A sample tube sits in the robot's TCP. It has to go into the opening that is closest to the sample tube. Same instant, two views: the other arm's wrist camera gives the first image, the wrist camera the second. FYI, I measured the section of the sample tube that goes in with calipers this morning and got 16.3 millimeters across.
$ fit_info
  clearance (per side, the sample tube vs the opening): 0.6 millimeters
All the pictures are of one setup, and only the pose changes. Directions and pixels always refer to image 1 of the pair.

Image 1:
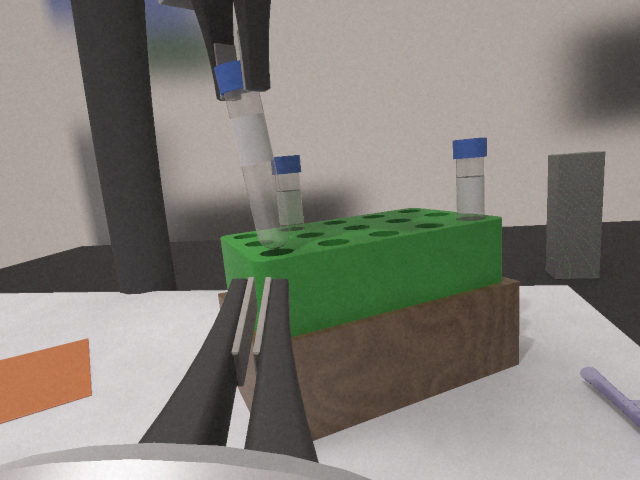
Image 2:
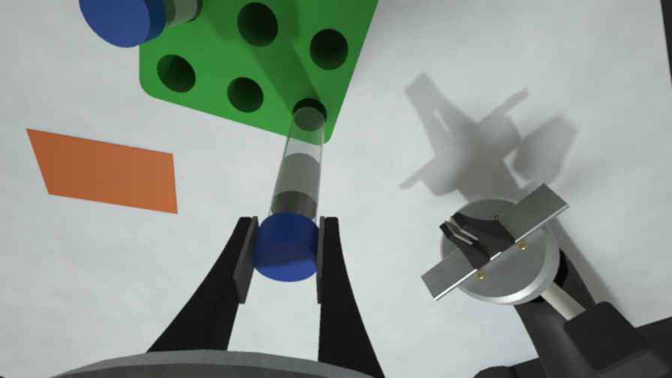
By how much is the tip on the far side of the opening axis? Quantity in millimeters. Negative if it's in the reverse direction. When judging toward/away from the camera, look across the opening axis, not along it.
0.2
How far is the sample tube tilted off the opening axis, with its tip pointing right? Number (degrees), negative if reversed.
6
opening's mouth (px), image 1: [276, 252]
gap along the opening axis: 2.2 mm

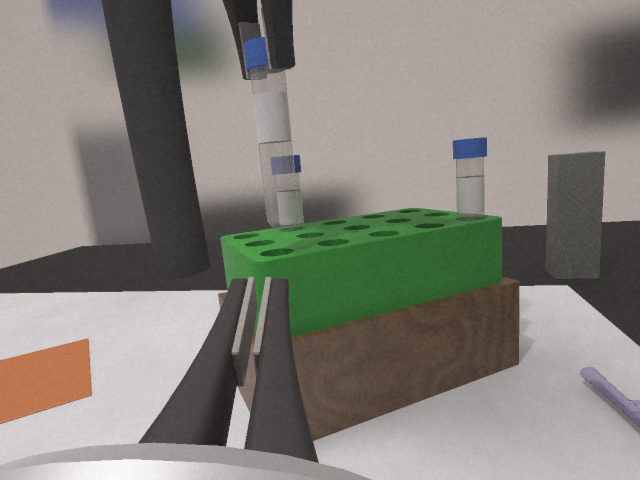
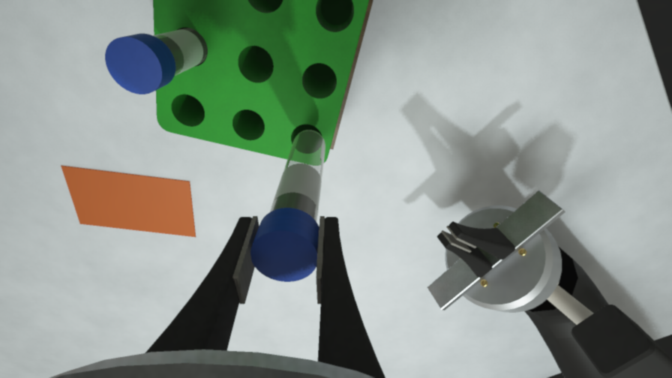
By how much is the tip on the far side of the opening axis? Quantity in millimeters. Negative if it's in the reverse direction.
-0.7
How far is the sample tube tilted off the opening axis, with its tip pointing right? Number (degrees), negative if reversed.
0
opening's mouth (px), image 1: [276, 252]
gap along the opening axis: 10.9 mm

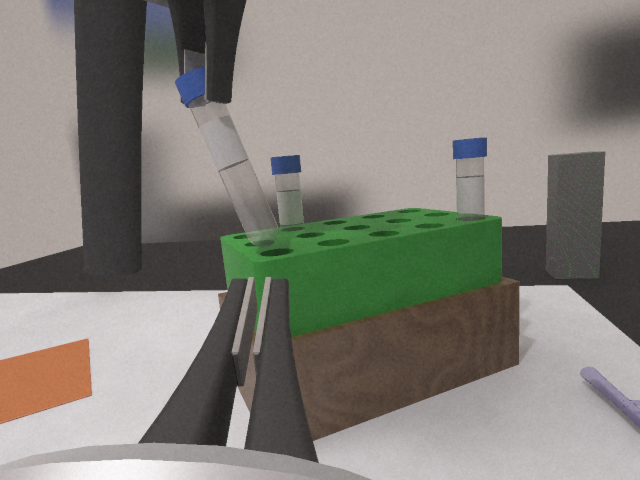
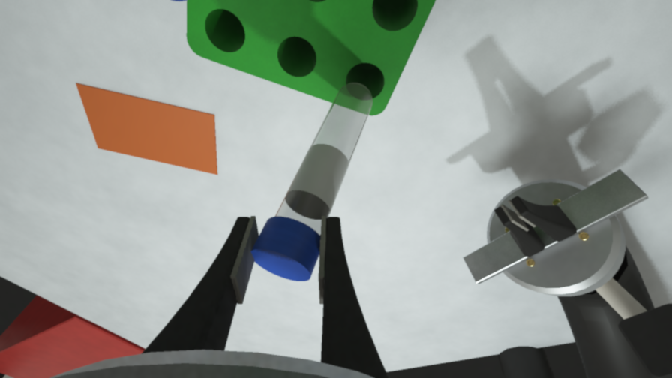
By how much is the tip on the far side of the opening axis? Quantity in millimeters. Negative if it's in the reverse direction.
0.5
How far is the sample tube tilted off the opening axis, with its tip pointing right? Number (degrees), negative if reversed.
17
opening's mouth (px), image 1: [276, 252]
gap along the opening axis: 3.8 mm

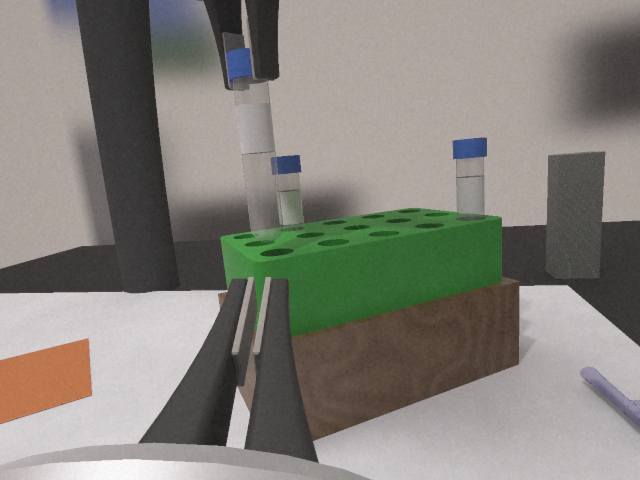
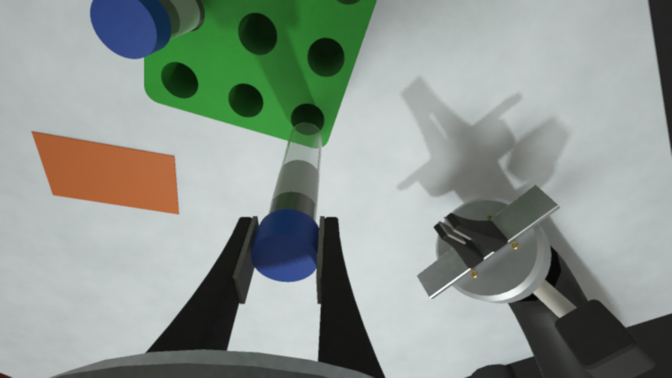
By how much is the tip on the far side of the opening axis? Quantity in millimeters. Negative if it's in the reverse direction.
-2.3
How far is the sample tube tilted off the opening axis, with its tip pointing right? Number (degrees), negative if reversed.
0
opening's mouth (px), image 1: [276, 252]
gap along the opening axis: 6.5 mm
